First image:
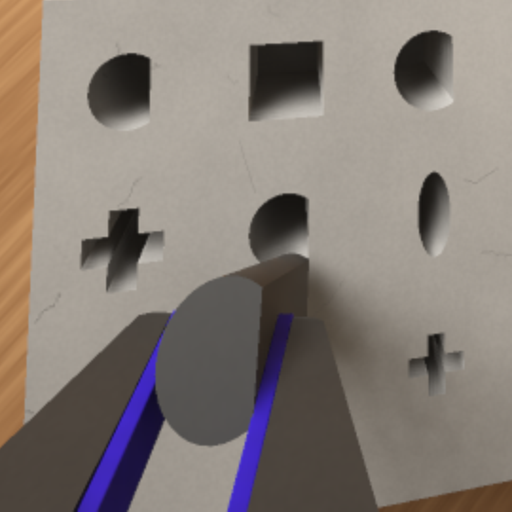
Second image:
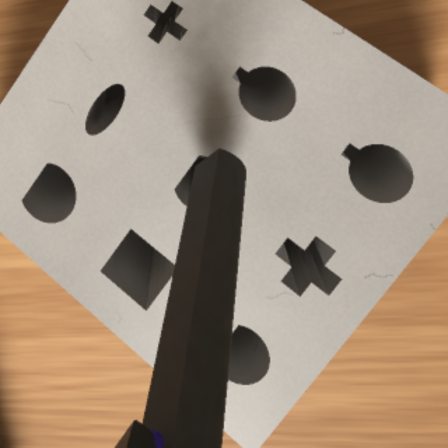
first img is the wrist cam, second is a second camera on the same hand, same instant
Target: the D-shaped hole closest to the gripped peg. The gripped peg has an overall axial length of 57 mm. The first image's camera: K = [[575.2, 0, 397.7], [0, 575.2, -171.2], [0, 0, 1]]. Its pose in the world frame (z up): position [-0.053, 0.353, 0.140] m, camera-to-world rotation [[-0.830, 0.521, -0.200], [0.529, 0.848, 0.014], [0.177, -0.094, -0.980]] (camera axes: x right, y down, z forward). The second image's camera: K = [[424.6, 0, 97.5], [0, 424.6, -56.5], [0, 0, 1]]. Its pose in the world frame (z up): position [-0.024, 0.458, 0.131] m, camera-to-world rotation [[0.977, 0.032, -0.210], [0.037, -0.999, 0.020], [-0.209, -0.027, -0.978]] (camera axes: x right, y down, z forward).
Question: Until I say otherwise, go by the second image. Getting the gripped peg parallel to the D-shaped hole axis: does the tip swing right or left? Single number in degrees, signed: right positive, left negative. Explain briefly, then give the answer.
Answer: Tip at [219, 166]
30 mm back along its center line: [194, 327]
If it were straight, that would be at [233, 262]
The difference has a component of 45.6 px left
At about 6.61 px/mm, that's 45.6 / 6.61 = 6.9 mm
Its tail end leans asin(6.9 / 30) = 13° that way, so its tip points right
Answer: -13

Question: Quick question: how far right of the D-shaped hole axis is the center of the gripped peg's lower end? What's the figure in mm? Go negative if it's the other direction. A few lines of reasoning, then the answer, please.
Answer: Tip at [219, 166], D-shaped hole at [201, 183]
Gap along the axis ≈ 4.7 mm
Pushed straight in, it lands at [217, 156]
Its miss has a component of 19.4 px right
Scale that way ≈ 4.45 px/mm
Offset = 19.4 / 4.45 = 4.4 mm
Answer: 4.4

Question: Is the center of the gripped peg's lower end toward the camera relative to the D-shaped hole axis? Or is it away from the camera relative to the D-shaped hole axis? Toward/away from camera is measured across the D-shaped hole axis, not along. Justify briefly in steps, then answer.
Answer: The second image: tip at [219, 166], D-shaped hole at [201, 183]
The first image: tip at [288, 294], D-shaped hole at [285, 231]
Let g be the gap along the axis, d the offset away from the second image's camera, and s the offset to the right in the second image
s ≈ 4.4 mm
In the second image it looks -3.6 mm out along the axis: 0.46 g + 0.89 d - 0.04 s = -3.6
In the first image it looks 8.9 mm out along the axis: 0.49 g - 0.67 d + 0.56 s = 8.9
Solving: g = 4.6 mm, d = -6.2 mm
Answer: toward

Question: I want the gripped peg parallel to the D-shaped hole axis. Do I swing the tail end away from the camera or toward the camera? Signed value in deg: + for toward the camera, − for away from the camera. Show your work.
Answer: If it were straight, the gripped peg would be seen about 25° from end-on
It's seen about 53° from end-on
Its tail end leans 53 - 25 = 28° away from the camera, so its tip points toward the camera
Answer: 28

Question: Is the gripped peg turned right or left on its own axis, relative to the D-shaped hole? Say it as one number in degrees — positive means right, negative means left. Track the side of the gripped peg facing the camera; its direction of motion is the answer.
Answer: 2
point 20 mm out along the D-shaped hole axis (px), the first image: [283, 312]
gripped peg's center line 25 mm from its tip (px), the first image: [268, 312]
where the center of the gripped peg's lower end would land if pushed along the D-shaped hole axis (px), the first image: [288, 276]

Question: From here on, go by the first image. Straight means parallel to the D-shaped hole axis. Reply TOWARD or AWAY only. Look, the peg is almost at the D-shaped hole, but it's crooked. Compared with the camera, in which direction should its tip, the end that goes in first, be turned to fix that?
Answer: TOWARD

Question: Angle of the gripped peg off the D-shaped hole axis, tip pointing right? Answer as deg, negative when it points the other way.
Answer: 6

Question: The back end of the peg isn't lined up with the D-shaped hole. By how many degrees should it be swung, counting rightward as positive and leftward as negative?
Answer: +6°
